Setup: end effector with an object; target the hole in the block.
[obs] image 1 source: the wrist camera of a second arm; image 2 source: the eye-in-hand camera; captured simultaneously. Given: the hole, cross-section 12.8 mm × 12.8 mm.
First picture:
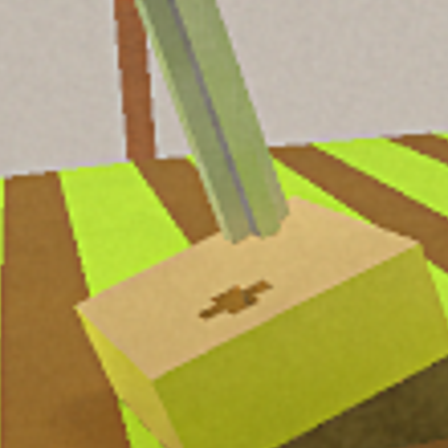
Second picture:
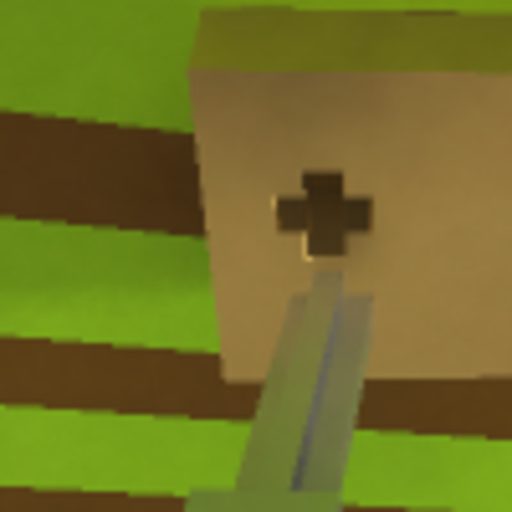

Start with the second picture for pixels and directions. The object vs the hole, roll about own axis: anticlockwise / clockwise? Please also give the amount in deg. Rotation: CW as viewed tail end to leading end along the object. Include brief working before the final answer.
Across its leading end, its midline runs from (298, 303) to (371, 304)
Matched to the hole, that would run from (298, 301) to (371, 306)
So it's rolled about 4° anticlockwise
Final answer: anticlockwise, 4°
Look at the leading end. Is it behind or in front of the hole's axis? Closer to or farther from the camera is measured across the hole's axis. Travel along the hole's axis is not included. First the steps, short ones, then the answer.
The second picture: leading end at (334, 303), hole at (324, 215)
The first picture: leading end at (258, 229), hole at (235, 299)
Let g be the gap along the axis, d the offset away from the second picture's camera, and s the offset to the right in the second picture
s ≈ 1.7 mm
In the second picture it looks 11.7 mm out along the axis: 0.5 g + 0.87 d - 0.01 s = 11.7
In the first picture it looks 9.3 mm out along the axis: 0.95 g + 0.05 d + 0.31 s = 9.3
Solving: g = 8.8 mm, d = 8.4 mm
Final answer: behind
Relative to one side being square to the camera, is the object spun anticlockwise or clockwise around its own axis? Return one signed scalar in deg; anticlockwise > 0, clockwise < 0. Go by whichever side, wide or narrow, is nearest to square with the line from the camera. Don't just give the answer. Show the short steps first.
Across its leading end, its midline runs from (298, 303) to (371, 304)
Square to the camera, that would run from (298, 294) to (370, 313)
So it's rolled about 17° anticlockwise
Final answer: 17
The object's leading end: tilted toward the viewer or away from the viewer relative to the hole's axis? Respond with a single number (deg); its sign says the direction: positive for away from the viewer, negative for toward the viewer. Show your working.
Leading end at (334, 303)
30 mm back along its center line: (299, 445)
If it were straight, that would be at (331, 444)
The difference has a component of 3.0 px away from the viewer
At about 6.43 px/mm, that's 3.0 / 6.43 = 0.5 mm
Its tail end leans asin(0.5 / 30) = 1° that way, so its leading end points toward the viewer
Final answer: -1
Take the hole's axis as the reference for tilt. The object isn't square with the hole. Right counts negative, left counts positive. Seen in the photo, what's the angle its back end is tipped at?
7°
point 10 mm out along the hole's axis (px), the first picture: (212, 246)
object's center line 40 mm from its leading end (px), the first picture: (179, 10)
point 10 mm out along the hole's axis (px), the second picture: (323, 254)
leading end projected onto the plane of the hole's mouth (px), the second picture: (335, 269)
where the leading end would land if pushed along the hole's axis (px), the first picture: (277, 275)
